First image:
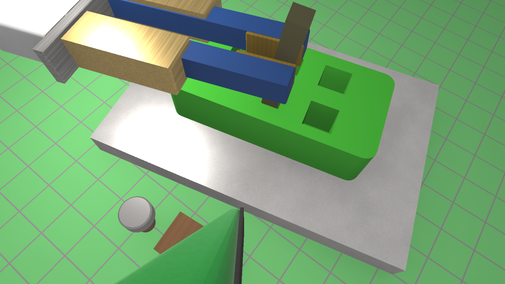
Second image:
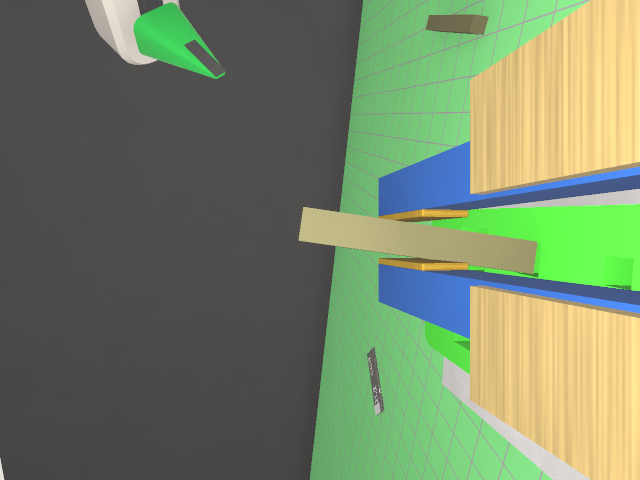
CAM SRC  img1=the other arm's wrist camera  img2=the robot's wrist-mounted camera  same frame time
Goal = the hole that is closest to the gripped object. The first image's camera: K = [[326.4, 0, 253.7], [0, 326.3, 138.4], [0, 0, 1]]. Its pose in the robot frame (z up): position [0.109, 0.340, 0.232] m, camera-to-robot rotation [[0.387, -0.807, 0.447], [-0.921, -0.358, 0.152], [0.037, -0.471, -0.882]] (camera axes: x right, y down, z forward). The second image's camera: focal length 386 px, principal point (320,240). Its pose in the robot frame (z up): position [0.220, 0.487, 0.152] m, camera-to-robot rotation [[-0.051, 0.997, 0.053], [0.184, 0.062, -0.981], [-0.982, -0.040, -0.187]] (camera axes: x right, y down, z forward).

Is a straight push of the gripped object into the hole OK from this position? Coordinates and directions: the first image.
No. Tilt the gripped object's tail end 6° left and 7° to the far side, pivoting on its leading end. Turn it 4° clockwise, as seen from its tail end. Move the gripped object 1 mm right. Then guide it straight in.
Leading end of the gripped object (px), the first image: (271,98)
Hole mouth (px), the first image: (272,99)
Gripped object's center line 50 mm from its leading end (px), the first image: (287,53)
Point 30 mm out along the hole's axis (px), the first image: (277,69)
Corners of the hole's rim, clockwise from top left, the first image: (267,90), (283,95), (277,109), (261,103)
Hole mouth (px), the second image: (527,258)
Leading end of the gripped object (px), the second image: (525,257)
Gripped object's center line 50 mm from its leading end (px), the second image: (382,236)
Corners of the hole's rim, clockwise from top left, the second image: (517,241), (540,243), (538,277), (514,272)
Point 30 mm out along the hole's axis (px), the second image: (447,255)
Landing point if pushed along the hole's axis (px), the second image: (529,257)
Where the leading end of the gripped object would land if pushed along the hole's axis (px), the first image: (271,99)
